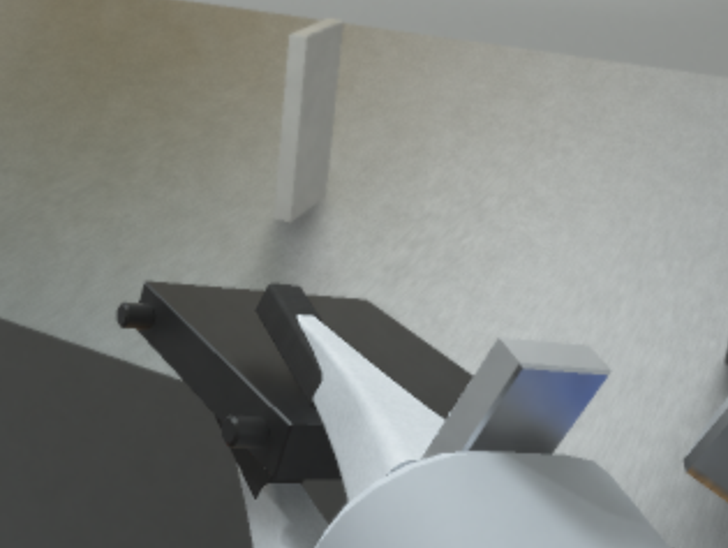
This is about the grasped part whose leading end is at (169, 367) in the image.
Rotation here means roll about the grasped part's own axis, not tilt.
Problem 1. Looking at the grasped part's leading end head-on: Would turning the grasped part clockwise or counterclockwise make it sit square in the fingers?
clockwise

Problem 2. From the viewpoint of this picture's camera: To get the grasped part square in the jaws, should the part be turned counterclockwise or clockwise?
clockwise

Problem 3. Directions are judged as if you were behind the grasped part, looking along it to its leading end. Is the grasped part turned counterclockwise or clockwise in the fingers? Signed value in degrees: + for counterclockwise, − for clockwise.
-15

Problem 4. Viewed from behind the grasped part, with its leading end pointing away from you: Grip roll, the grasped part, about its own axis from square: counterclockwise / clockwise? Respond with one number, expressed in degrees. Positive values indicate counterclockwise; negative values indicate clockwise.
-15
